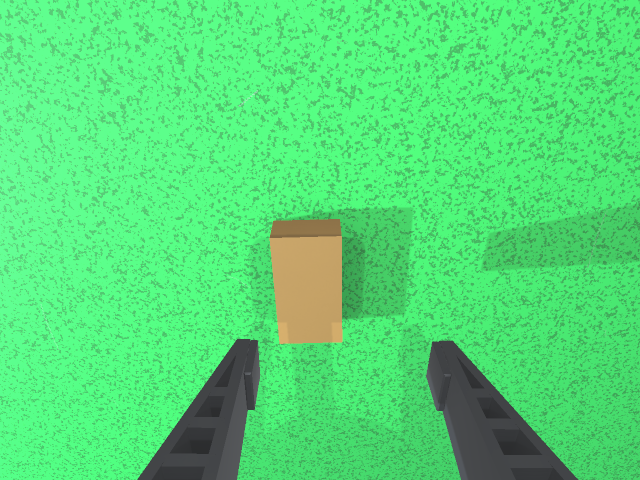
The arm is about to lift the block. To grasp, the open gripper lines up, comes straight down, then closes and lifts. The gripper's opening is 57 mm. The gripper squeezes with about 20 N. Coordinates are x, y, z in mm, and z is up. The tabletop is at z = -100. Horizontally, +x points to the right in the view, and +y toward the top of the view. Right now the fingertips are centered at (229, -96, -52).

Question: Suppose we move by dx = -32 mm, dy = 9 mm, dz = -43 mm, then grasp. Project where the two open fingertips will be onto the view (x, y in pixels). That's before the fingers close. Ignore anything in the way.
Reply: (193, 267) and (331, 268)

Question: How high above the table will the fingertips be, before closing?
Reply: 5 mm

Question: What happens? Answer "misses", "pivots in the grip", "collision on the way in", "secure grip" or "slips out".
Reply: collision on the way in

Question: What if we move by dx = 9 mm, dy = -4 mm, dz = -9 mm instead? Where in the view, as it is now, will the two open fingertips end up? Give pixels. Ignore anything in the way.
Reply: (287, 348) and (445, 349)
